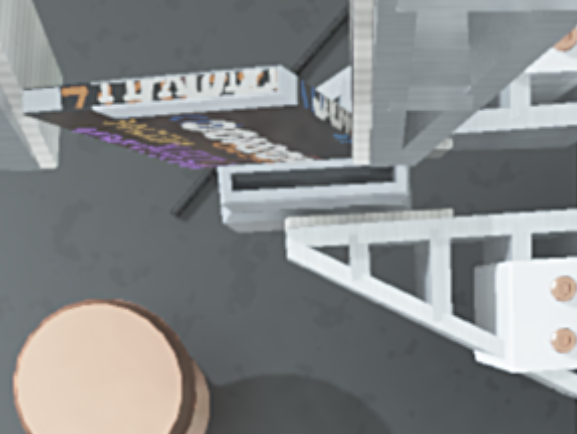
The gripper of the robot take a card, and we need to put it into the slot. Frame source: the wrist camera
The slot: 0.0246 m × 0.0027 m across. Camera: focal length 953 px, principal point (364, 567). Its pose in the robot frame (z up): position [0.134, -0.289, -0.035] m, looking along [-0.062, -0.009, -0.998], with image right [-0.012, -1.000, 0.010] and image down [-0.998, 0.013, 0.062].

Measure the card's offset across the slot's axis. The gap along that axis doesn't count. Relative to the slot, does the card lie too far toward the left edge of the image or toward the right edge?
It lies too far toward the left edge.
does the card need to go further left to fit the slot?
no
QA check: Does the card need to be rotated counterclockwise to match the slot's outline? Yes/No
Yes
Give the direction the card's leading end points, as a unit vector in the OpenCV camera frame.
[0.29, -0.24, 0.93]
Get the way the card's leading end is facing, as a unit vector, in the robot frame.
[0.18, -0.30, -0.94]
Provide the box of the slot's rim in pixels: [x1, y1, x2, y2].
[229, 163, 397, 191]
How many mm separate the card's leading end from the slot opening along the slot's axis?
Hard to tell when looking along the axis: about 22 to 38 mm. A side view would help.
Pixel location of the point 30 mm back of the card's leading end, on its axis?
(156, 96)
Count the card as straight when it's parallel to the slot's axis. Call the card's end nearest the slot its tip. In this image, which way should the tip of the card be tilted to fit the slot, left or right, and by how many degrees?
Left, 18.7 degrees
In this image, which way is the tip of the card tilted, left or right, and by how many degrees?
Right, 18.7 degrees
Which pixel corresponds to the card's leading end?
(285, 153)
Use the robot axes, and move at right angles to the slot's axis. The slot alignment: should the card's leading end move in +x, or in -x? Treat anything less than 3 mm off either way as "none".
none
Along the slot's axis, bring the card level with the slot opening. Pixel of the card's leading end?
(296, 184)
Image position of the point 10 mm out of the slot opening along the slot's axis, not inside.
(312, 169)
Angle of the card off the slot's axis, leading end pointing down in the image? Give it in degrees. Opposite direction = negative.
1.5
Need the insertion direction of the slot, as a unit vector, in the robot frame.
[0.22, 0.02, -0.98]
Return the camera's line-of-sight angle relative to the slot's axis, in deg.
6.1°
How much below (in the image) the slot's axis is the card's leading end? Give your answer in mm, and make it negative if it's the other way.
1.0
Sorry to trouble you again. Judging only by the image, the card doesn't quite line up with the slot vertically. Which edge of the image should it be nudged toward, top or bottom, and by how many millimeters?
Top, 1.0 mm
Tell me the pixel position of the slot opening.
(314, 177)
